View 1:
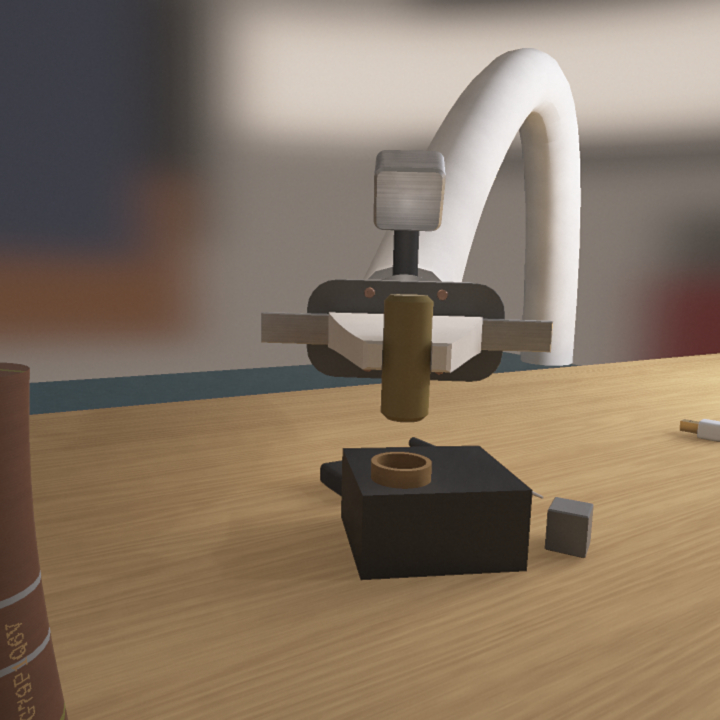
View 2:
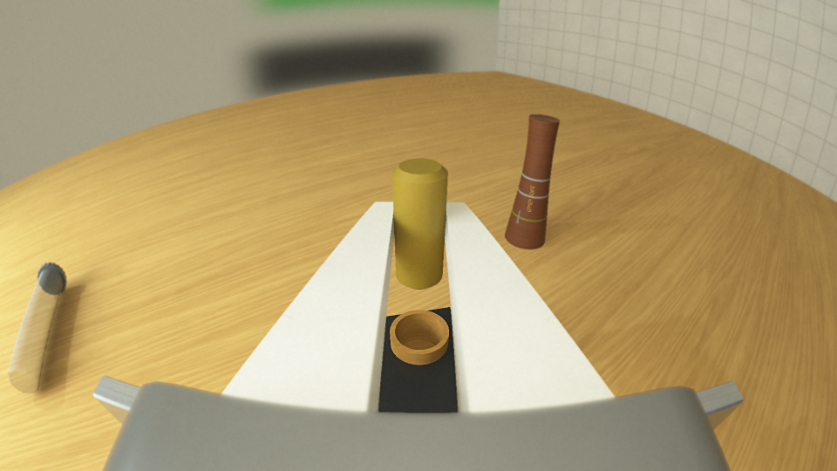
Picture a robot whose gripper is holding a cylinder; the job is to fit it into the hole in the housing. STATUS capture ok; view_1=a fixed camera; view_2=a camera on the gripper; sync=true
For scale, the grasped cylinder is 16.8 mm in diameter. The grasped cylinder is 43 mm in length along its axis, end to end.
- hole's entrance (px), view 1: [401, 461]
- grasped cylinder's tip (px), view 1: [404, 418]
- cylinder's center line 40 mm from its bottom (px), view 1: [408, 303]
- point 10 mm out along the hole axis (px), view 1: [402, 434]
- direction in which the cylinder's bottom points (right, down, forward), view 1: [-0.03, 0.99, 0.15]
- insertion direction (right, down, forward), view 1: [-0.03, 0.99, 0.15]
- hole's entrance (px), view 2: [419, 330]
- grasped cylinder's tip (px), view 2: [419, 277]
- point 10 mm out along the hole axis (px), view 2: [419, 312]
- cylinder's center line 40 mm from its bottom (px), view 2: [420, 174]
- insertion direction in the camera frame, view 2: [-0.01, 0.84, 0.55]
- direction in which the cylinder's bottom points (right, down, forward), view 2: [-0.01, 0.84, 0.55]
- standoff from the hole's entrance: 18.6 mm
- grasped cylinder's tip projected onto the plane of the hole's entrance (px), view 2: [418, 313]
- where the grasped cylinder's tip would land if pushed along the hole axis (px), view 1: [402, 469]
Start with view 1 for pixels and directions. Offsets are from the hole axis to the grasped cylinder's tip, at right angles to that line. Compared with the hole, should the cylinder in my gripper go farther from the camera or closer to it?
It should go farther from the camera.
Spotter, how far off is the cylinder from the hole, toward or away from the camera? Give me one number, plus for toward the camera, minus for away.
+9.1 mm
